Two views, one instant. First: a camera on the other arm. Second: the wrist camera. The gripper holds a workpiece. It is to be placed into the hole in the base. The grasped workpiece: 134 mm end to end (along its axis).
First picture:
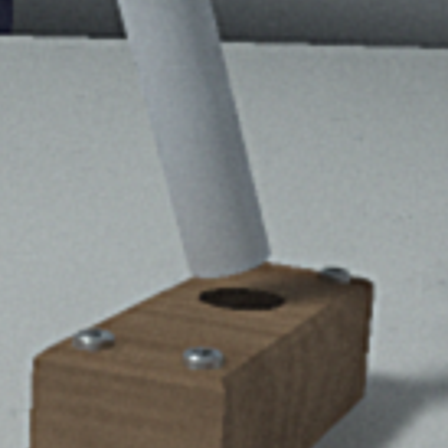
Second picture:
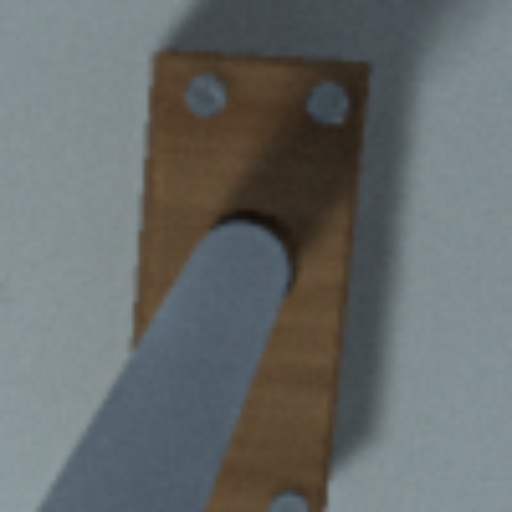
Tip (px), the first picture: (230, 261)
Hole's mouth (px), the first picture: (242, 299)
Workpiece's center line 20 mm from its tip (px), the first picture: (198, 136)
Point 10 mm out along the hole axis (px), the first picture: (247, 235)
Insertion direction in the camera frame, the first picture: [-0.12, 0.97, 0.21]
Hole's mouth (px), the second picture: (249, 261)
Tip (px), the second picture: (239, 271)
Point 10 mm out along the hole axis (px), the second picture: (260, 268)
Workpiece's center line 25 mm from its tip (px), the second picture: (209, 332)
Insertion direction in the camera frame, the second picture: [-0.01, -0.22, 0.98]
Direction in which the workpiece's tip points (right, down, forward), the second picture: [0.24, -0.38, 0.89]
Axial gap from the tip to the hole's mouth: 5.8 mm
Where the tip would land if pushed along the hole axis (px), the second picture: (233, 267)
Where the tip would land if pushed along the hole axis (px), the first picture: (227, 298)

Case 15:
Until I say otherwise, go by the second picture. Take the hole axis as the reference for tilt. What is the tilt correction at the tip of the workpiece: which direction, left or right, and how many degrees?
Left, 14°

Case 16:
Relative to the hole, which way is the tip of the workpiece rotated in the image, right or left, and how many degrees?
Right, 14 degrees

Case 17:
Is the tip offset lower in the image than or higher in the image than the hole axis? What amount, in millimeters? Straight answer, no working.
0.7 mm lower

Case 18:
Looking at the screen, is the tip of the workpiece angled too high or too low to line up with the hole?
Too high

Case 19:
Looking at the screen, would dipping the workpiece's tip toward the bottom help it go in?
Yes

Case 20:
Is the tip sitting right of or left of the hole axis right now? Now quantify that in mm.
2.1 mm left

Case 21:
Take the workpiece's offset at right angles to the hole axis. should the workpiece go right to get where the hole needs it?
yes

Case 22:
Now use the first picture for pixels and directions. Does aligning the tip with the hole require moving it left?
No

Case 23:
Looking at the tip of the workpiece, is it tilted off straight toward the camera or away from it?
Away

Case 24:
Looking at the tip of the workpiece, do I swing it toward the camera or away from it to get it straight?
Toward
